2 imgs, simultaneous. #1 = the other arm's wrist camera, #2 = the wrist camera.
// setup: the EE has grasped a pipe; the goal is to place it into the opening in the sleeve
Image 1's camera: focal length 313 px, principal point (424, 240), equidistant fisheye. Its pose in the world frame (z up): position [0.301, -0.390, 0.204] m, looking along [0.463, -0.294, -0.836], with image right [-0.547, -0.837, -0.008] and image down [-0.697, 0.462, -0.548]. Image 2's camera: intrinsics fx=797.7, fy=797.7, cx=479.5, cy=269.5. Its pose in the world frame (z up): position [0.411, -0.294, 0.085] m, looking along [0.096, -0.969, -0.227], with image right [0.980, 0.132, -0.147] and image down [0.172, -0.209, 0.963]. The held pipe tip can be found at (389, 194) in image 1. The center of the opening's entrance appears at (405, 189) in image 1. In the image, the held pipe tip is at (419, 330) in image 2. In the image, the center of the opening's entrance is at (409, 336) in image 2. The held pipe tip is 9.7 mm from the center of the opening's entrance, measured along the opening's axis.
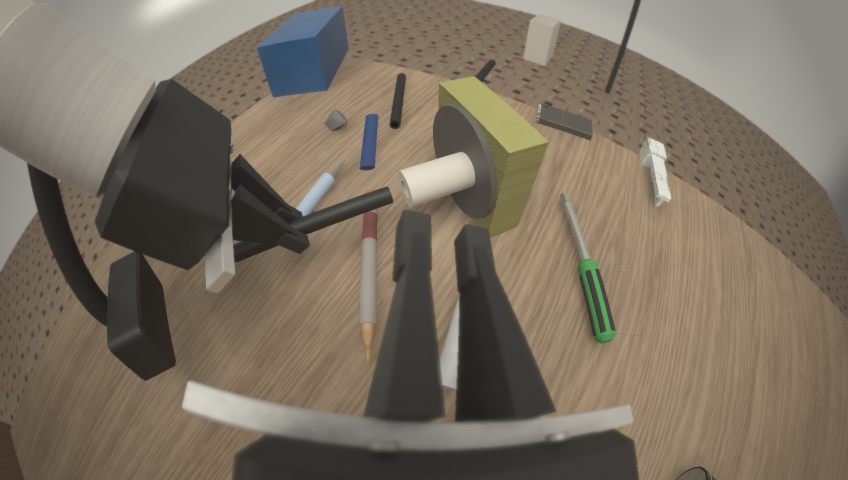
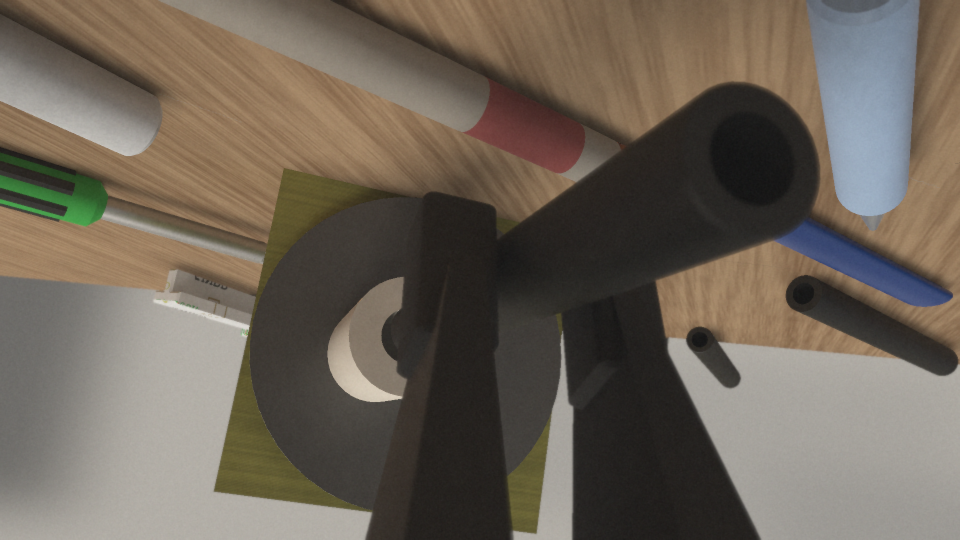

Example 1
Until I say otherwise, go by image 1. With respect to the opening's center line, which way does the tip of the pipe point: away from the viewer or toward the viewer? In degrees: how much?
0°
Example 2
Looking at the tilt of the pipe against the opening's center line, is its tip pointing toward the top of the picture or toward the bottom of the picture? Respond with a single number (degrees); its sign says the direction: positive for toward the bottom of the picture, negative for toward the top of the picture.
0
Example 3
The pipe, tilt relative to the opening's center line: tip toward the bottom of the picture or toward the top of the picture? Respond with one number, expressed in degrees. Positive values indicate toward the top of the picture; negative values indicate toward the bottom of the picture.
0
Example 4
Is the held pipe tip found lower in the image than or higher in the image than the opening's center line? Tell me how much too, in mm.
0.0 mm
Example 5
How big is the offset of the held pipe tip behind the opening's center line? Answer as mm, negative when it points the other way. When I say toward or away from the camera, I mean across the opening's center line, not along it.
0.0
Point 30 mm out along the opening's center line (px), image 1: (357, 205)
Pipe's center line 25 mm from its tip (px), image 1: (350, 208)
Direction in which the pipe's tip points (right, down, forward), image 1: [0.91, -0.35, 0.22]
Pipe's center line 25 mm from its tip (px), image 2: (453, 313)
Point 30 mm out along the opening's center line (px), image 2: (445, 316)
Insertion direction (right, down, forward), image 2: [-0.28, 0.18, 0.94]
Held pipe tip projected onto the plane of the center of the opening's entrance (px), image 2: (409, 335)
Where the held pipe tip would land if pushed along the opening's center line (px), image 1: (405, 189)
